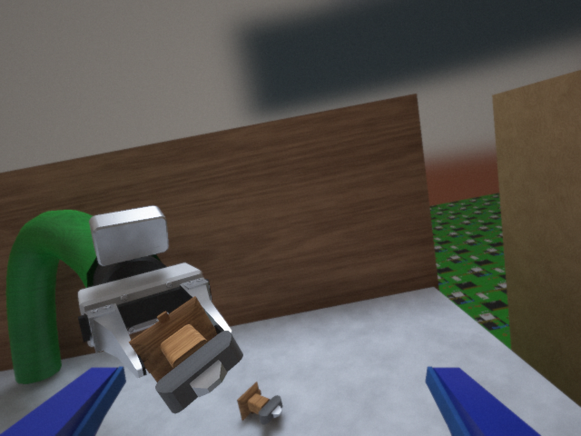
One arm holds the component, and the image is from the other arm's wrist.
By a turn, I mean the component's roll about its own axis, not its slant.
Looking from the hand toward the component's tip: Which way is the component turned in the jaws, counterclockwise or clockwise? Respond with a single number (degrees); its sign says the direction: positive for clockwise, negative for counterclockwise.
18.8
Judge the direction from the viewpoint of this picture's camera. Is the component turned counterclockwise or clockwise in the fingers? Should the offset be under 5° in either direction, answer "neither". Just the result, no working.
counterclockwise
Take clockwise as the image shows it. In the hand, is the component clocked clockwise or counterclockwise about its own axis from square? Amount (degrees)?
18.8° counterclockwise
